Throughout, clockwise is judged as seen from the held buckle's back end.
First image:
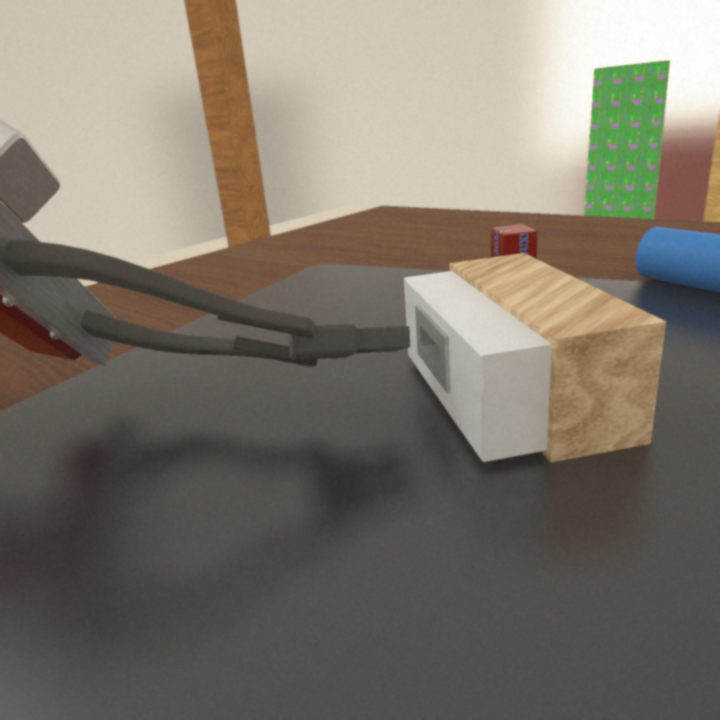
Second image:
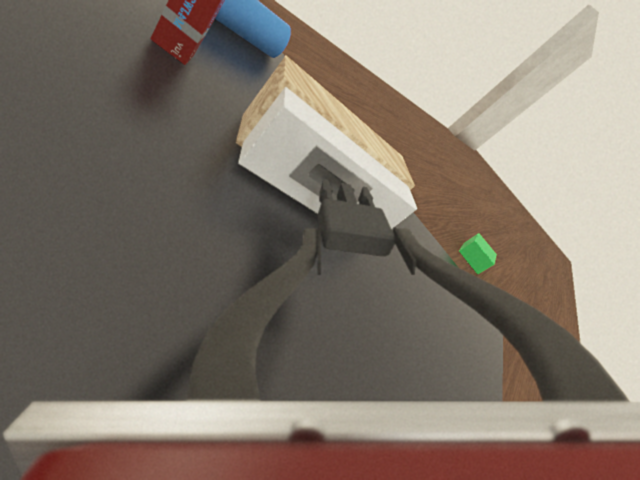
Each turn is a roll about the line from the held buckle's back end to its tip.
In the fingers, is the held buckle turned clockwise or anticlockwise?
clockwise
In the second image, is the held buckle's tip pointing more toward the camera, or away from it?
away
